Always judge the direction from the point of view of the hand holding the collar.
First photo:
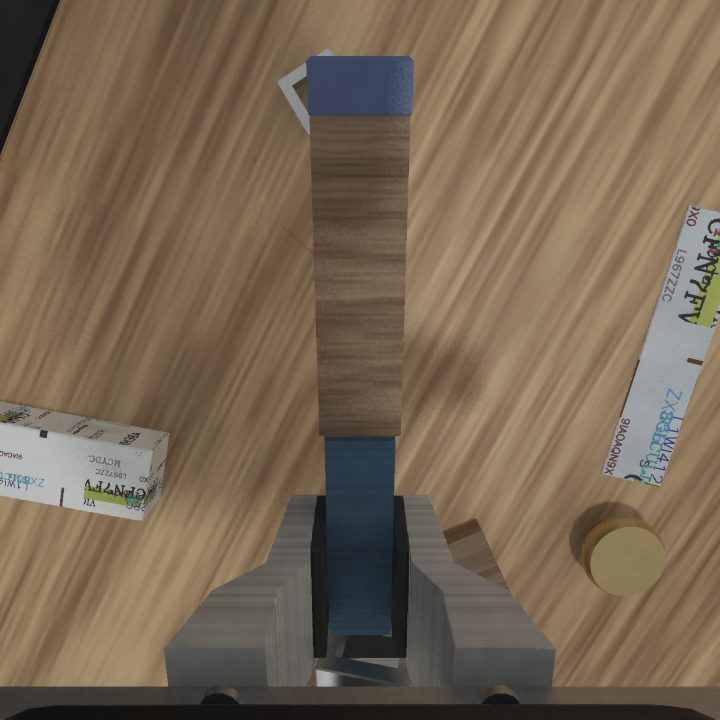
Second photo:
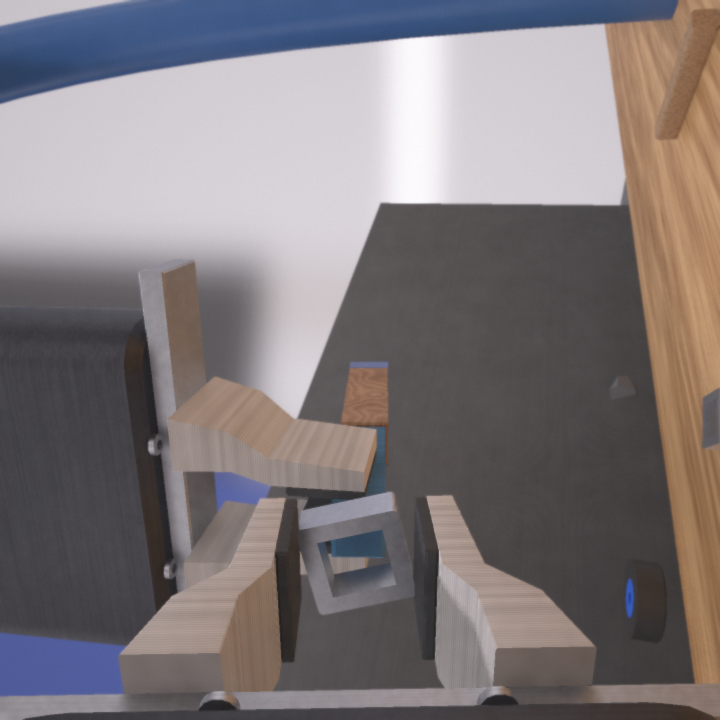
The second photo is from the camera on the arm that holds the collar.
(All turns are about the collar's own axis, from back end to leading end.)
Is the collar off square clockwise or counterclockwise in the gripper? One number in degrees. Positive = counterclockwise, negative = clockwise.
+12
